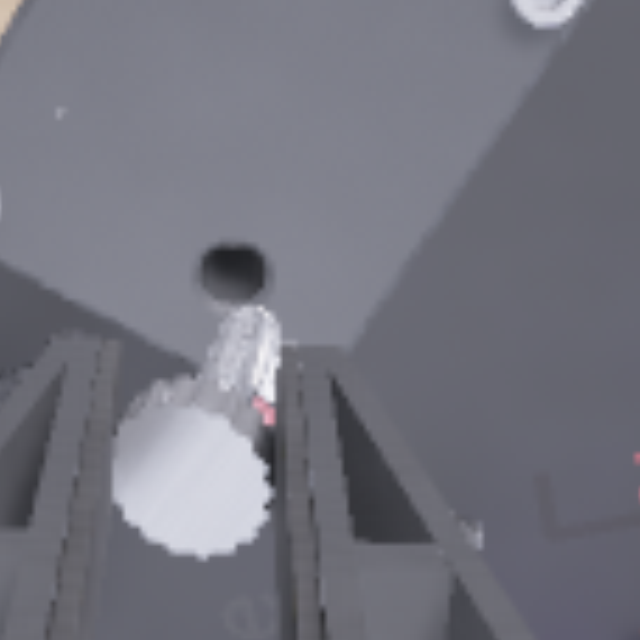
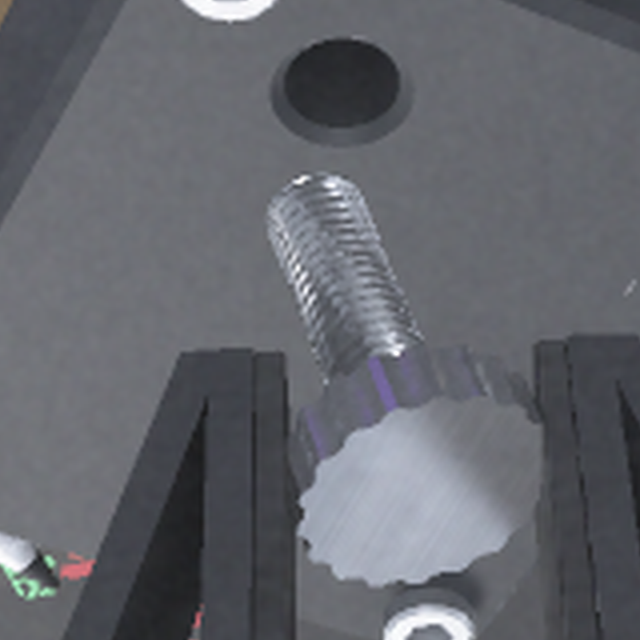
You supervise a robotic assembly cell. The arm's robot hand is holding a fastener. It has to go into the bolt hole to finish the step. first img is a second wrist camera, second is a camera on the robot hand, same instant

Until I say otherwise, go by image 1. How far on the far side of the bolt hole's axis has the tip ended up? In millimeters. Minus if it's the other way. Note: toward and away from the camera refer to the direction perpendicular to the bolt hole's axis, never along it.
0
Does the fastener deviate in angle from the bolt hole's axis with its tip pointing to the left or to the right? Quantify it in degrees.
Right, 14°
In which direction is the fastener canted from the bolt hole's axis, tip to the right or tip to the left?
Right
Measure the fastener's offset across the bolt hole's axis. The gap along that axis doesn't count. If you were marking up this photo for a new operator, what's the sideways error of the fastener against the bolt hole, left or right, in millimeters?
Right, 2 mm
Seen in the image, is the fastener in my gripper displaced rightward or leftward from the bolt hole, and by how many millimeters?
Rightward, 2 mm
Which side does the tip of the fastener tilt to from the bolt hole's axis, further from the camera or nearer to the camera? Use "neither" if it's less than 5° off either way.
neither
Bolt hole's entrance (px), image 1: [232, 278]
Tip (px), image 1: [252, 330]
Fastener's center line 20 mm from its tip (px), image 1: [198, 454]
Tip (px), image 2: [312, 208]
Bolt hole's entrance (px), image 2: [342, 92]
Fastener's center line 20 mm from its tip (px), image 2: [408, 445]
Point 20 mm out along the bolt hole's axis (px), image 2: [349, 320]
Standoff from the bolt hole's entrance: 10 mm
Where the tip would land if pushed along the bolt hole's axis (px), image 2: [310, 94]
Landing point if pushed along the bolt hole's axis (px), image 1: [251, 278]
